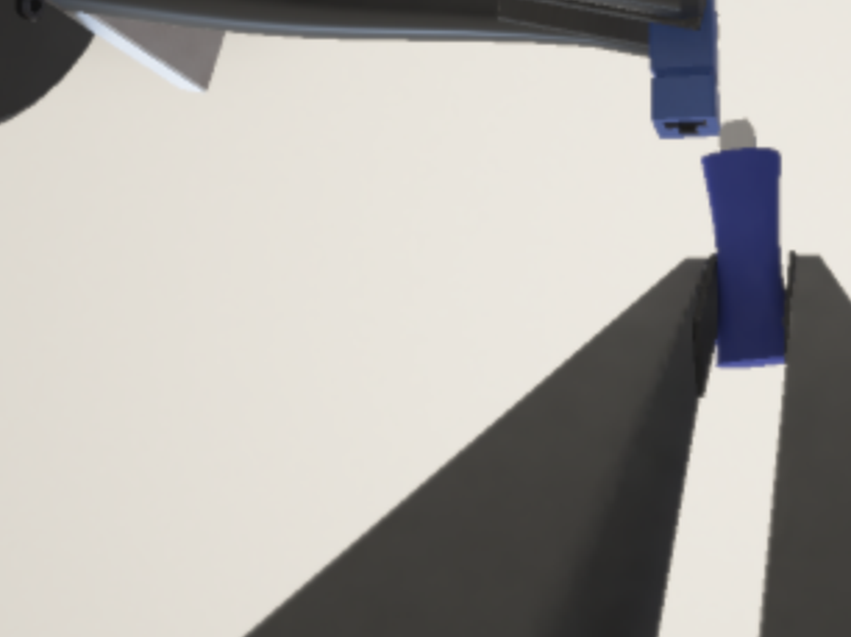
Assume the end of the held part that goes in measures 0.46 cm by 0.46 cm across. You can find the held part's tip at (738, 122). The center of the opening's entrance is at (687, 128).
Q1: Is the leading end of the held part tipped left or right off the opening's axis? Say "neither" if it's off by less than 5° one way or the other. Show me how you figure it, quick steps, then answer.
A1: Leading end at (738, 122)
30 mm back along its center line: (756, 347)
If it were straight, that would be at (747, 347)
The difference has a component of 8.4 px right
At about 7.84 px/mm, that's 8.4 / 7.84 = 1.1 mm
Its tail end leans asin(1.1 / 30) = 2° that way, so its leading end points left
Final answer: neither

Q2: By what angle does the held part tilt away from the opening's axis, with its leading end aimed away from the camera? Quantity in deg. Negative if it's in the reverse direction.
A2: -1

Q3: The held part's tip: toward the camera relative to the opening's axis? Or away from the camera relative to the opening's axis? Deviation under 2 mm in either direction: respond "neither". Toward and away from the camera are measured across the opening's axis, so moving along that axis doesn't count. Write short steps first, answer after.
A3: Leading end at (738, 122), opening at (687, 128)
Gap along the axis ≈ 1.0 mm
Pushed straight in, it lands at (738, 115)
Its miss has a component of 11.0 px toward the camera
Scale that way ≈ 2.42 px/mm
Offset = 11.0 / 2.42 = 4.5 mm
Final answer: Toward

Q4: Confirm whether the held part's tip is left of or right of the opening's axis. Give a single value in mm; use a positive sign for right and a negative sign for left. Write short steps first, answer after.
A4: Leading end at (738, 122), opening at (687, 128)
Gap along the axis ≈ 1.0 mm
Pushed straight in, it lands at (738, 115)
Its miss has a component of 51.7 px right
Scale that way ≈ 7.49 px/mm
Offset = 51.7 / 7.49 = 6.9 mm
Final answer: 6.9
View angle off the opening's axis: 71°
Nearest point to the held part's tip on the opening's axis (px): (687, 135)
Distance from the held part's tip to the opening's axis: 8.3 mm
